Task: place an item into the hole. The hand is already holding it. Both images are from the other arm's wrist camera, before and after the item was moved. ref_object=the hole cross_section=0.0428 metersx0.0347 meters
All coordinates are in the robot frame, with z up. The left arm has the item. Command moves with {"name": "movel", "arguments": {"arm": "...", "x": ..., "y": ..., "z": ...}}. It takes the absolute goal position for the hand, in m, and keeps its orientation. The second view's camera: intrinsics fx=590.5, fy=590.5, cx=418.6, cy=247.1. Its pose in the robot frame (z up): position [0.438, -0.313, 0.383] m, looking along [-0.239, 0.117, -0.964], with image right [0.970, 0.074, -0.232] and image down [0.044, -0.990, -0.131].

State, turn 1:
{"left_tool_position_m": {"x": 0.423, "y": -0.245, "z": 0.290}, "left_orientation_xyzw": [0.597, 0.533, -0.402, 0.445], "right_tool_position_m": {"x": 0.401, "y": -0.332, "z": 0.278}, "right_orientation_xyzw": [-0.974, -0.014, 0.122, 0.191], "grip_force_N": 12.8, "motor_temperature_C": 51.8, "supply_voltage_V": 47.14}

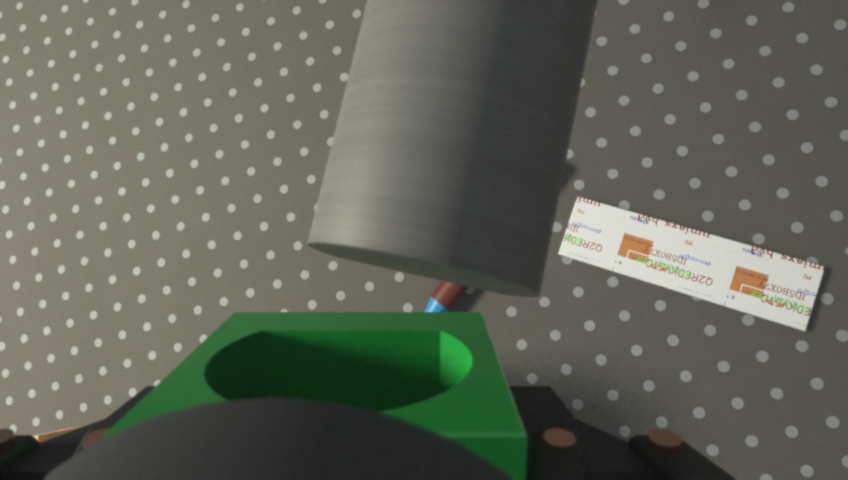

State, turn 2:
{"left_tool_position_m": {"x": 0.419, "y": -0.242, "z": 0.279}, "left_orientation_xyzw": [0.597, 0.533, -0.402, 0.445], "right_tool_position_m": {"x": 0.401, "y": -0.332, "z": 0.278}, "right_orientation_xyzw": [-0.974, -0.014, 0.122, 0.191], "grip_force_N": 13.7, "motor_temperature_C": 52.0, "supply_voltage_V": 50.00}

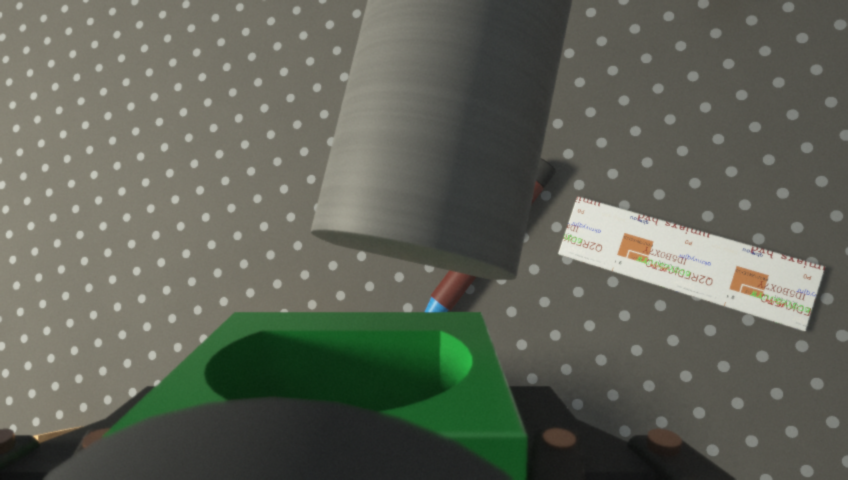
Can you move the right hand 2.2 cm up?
{"name": "movel", "arguments": {"arm": "right", "x": 0.401, "y": -0.332, "z": 0.300}}
